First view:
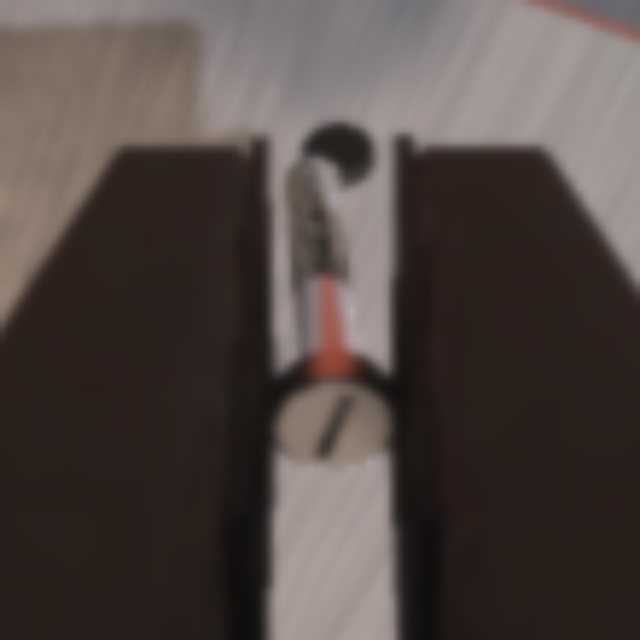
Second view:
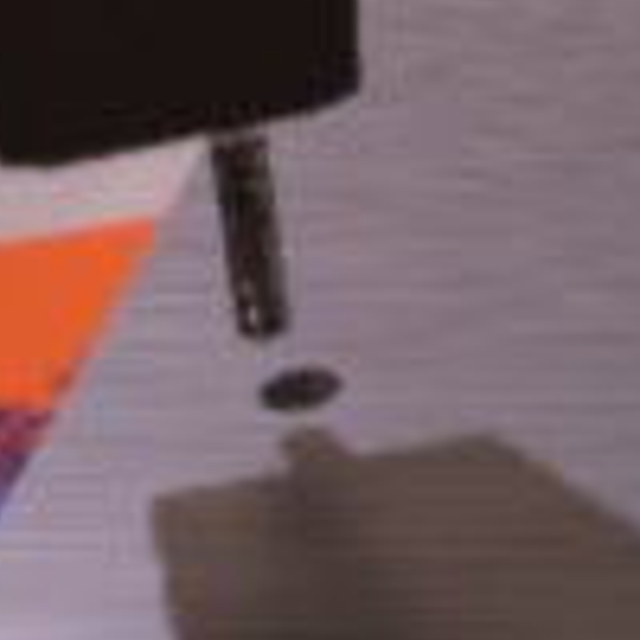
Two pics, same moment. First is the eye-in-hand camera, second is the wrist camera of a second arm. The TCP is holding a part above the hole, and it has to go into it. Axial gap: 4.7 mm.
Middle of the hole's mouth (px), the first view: (337, 156)
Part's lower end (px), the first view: (311, 179)
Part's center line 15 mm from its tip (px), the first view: (327, 351)
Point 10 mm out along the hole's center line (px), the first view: (343, 252)
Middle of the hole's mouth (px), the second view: (300, 390)
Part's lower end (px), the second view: (264, 329)
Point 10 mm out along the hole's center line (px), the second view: (269, 218)
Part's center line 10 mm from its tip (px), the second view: (238, 148)
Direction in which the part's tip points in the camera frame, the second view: [0.10, 0.90, 0.43]
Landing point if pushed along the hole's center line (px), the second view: (278, 410)
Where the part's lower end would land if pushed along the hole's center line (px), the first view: (310, 136)
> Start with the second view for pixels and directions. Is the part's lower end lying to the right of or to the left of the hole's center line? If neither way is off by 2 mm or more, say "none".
none
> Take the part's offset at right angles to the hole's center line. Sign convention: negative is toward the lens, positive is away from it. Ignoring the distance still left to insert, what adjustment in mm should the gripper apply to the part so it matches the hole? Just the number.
1.6
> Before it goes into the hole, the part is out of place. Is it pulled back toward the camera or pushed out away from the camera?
Pulled back
